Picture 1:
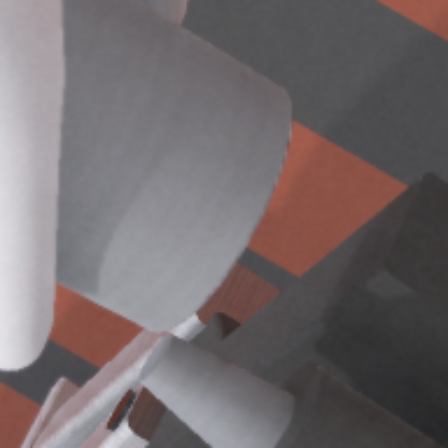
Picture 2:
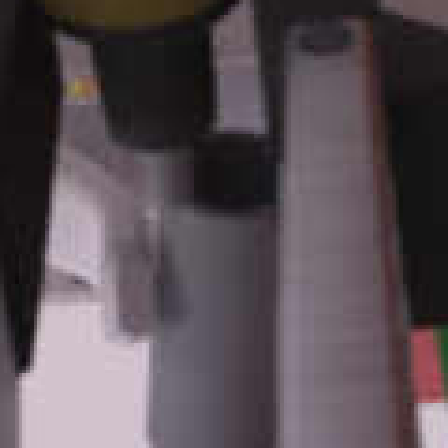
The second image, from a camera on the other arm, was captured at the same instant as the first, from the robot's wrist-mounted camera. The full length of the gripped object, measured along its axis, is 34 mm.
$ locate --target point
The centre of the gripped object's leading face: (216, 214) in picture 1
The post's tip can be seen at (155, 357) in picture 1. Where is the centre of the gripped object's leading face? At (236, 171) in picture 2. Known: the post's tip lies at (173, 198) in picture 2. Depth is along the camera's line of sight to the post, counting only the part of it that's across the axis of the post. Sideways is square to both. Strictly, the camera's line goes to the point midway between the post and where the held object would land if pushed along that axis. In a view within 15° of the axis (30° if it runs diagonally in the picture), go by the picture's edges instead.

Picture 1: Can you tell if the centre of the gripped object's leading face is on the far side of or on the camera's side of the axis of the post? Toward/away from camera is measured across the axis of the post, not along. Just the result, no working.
camera's side
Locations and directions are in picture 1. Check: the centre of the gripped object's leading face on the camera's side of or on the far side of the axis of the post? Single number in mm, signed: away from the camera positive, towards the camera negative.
-2.1
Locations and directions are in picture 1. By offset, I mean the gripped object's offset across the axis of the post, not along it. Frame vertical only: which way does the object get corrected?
Toward the bottom
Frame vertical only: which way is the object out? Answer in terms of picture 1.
Toward the top
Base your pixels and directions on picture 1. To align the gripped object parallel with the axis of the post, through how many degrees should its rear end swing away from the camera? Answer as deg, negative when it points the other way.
7
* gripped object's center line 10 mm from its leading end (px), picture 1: (74, 135)
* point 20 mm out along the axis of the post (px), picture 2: (196, 360)
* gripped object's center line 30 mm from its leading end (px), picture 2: (219, 398)
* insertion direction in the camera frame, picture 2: [-0.11, -0.92, -0.37]
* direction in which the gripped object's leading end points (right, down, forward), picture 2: [0.06, -0.92, -0.38]
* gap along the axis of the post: 2.5 mm
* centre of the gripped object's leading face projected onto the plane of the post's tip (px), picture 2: (233, 151)
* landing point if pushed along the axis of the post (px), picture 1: (247, 237)
